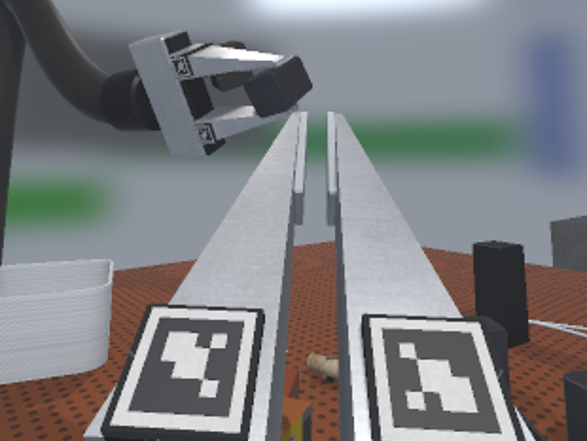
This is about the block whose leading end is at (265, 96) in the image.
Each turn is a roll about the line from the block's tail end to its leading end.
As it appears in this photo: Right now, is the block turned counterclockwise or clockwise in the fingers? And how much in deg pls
counterclockwise, 10 degrees
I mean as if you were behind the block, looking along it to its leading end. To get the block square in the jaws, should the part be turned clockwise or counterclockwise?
counterclockwise
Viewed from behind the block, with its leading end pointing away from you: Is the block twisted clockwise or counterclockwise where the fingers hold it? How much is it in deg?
clockwise, 10 degrees
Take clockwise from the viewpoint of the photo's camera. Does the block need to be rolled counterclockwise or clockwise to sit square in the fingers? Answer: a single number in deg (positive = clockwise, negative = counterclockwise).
10
